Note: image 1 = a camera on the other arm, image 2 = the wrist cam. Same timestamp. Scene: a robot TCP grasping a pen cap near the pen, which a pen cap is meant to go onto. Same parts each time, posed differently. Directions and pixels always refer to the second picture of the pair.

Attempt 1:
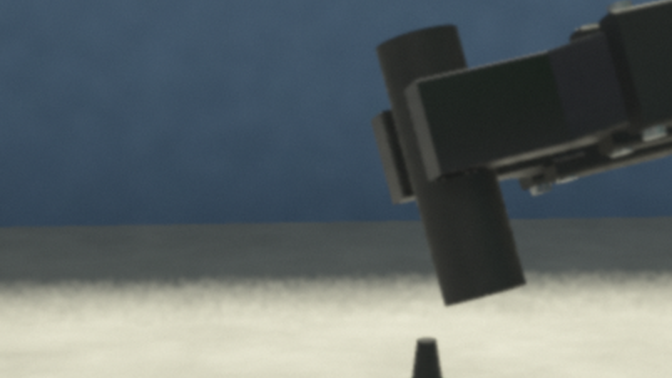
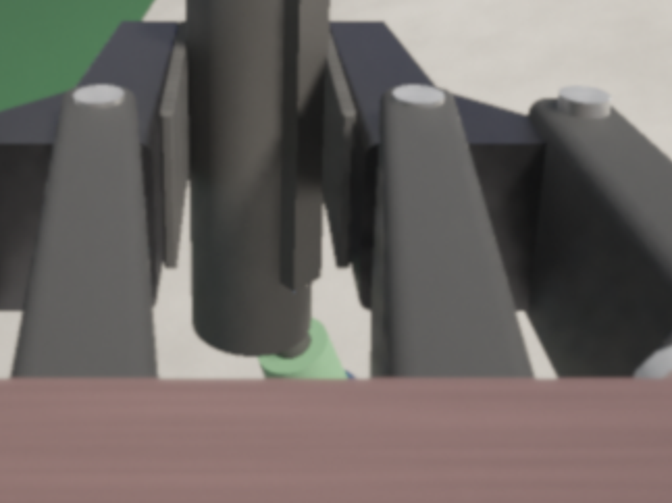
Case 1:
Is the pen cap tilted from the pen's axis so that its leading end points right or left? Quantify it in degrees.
19 degrees left
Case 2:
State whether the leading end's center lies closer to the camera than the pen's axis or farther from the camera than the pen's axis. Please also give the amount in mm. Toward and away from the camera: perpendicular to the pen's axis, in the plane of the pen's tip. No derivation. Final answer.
10.5 mm closer
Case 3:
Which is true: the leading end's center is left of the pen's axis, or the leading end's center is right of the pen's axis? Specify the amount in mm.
4.1 mm left
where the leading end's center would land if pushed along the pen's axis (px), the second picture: (268, 361)

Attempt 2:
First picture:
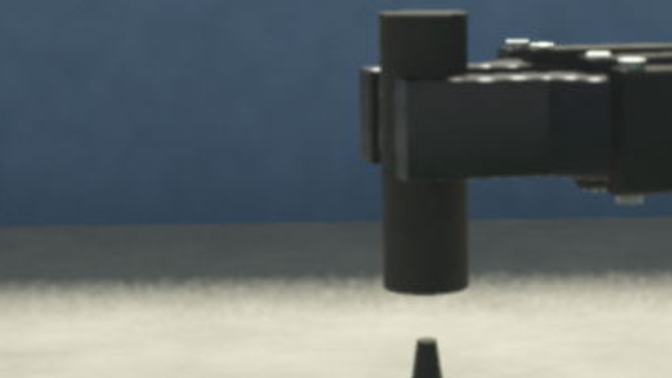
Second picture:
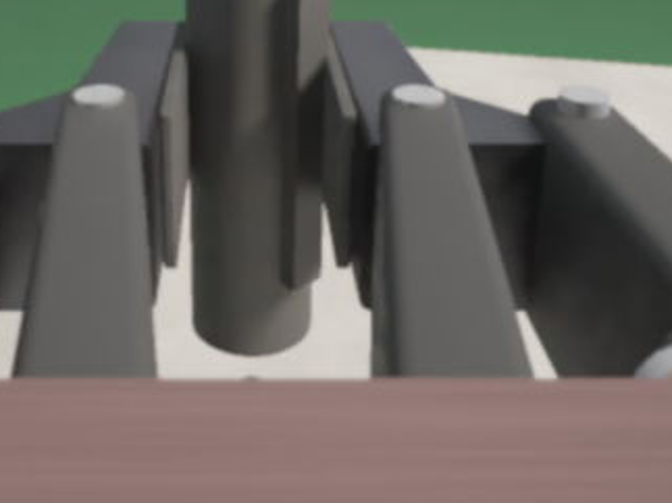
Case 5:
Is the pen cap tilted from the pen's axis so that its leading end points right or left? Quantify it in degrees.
0 degrees
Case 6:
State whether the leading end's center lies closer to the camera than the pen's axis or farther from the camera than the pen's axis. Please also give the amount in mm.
0.0 mm
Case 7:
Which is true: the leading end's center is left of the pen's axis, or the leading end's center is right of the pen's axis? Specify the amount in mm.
0.0 mm
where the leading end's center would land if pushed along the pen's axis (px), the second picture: (251, 384)

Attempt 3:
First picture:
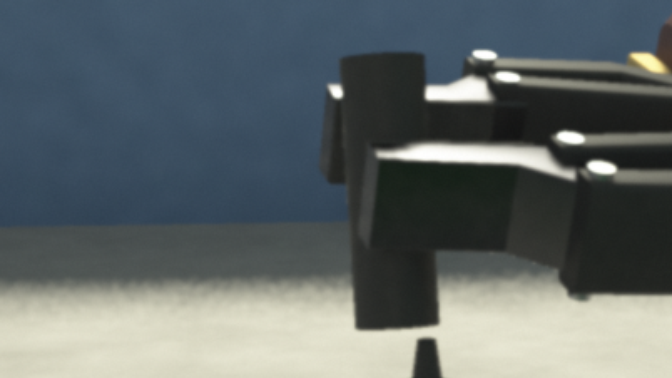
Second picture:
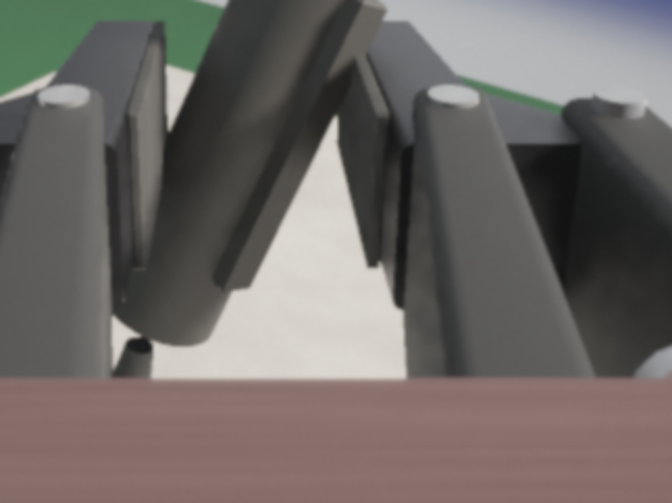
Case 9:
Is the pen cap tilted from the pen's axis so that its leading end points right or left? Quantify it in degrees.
10 degrees left
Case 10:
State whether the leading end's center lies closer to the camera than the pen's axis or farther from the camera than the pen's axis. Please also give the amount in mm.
5.3 mm farther
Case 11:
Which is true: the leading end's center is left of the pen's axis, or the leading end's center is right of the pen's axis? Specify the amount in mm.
1.0 mm right
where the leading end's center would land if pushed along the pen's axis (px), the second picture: (152, 324)

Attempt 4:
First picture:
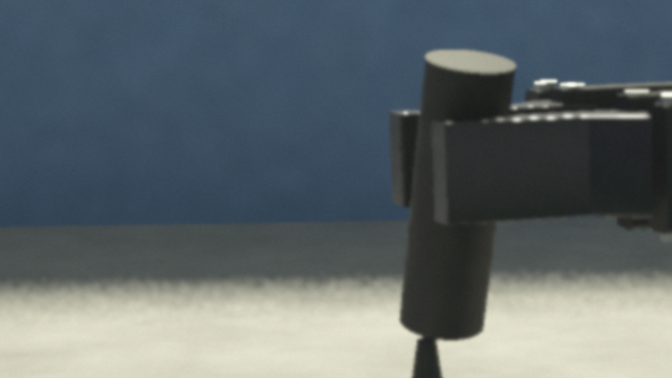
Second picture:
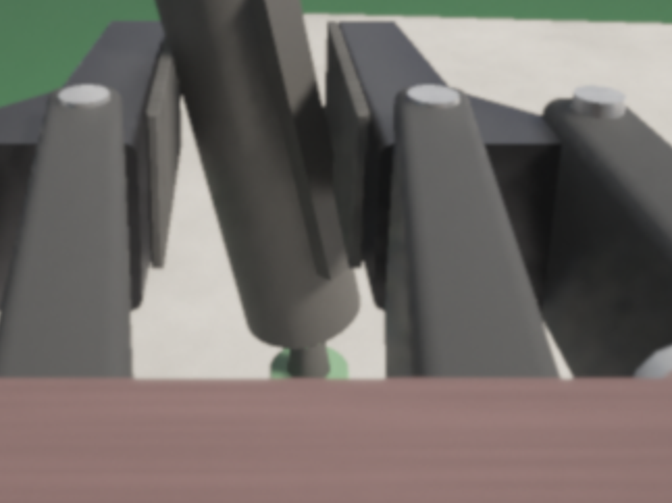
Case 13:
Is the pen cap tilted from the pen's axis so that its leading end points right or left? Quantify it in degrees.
10 degrees right
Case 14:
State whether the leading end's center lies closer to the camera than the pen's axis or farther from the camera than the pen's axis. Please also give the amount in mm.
2.7 mm closer
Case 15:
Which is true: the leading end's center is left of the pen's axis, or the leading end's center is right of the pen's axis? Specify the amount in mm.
0.6 mm left
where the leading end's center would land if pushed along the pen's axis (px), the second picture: (303, 327)

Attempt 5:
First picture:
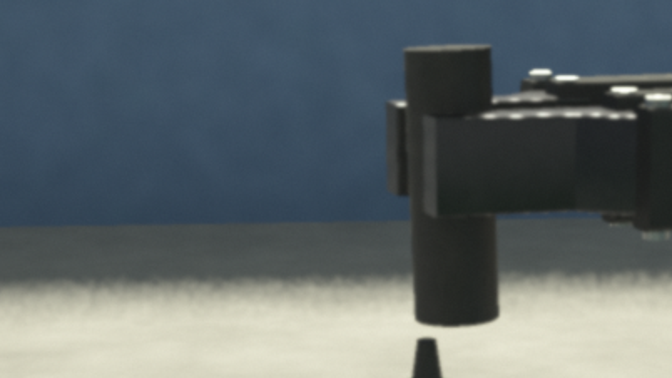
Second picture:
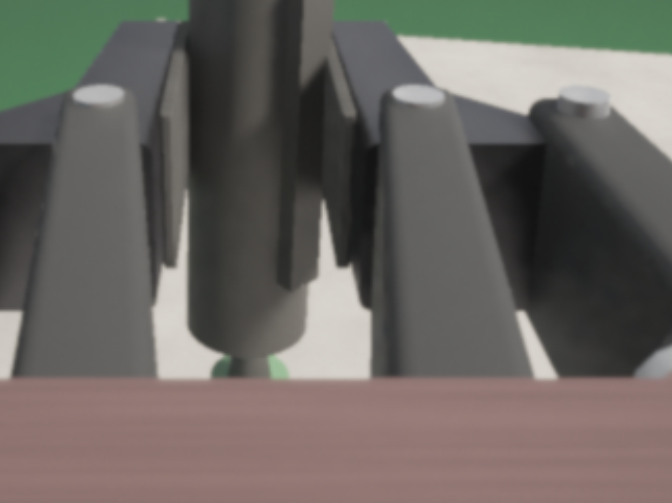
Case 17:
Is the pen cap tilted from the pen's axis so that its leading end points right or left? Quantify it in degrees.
1 degree left
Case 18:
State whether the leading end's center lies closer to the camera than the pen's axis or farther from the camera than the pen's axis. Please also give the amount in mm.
5.8 mm closer
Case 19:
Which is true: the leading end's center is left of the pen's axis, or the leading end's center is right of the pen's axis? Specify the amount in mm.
0.4 mm left
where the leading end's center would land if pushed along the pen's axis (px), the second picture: (246, 347)

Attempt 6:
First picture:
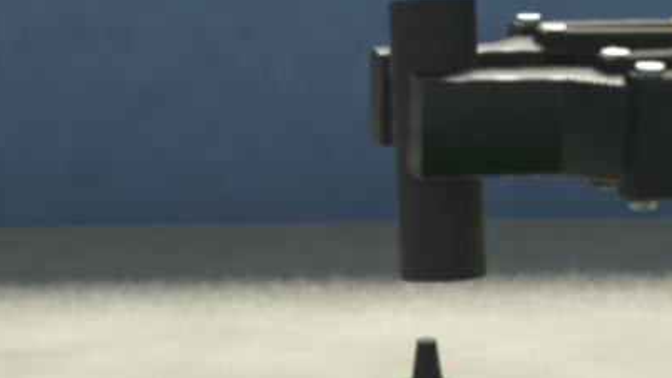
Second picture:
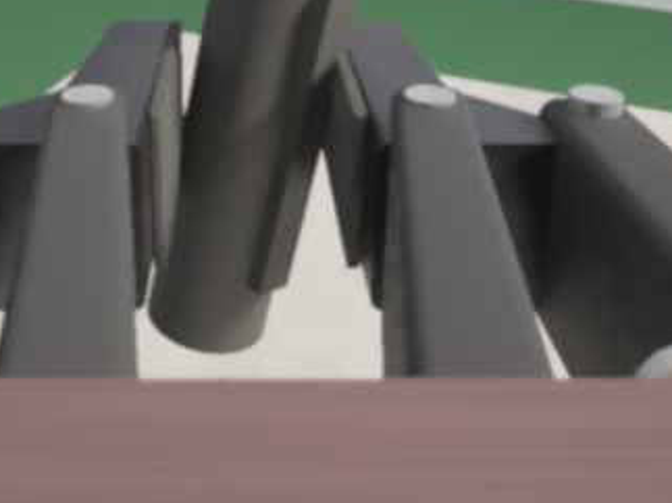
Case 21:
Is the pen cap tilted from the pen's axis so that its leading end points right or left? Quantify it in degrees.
6 degrees left
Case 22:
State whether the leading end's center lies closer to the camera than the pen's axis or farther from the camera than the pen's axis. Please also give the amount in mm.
2.4 mm closer
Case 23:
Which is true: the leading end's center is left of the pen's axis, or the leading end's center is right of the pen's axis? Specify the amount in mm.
3.6 mm left
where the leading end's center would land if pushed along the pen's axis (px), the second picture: (197, 394)
